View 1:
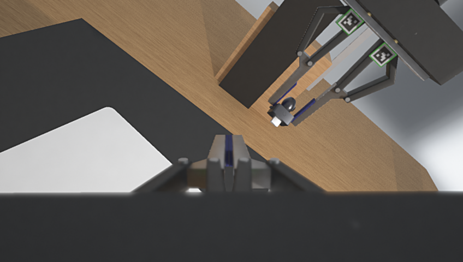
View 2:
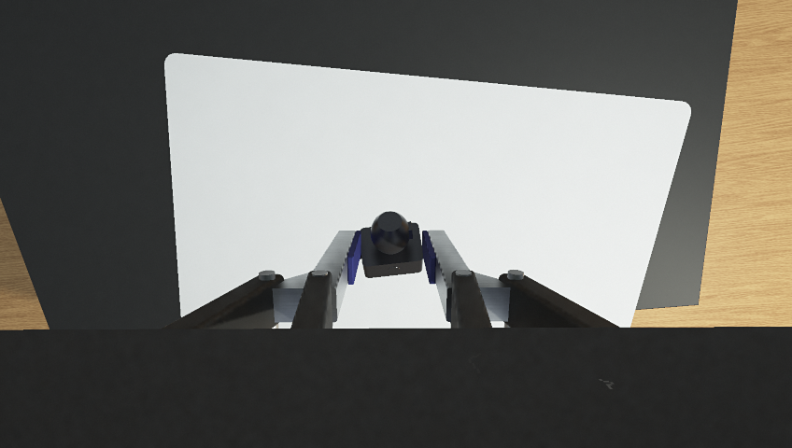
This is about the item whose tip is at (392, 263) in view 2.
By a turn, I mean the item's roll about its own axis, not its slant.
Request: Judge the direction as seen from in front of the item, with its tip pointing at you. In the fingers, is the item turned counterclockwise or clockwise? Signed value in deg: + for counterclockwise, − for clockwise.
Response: -6
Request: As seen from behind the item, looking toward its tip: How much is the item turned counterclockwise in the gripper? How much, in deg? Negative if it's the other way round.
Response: 6
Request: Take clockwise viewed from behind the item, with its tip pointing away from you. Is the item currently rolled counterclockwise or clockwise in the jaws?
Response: counterclockwise
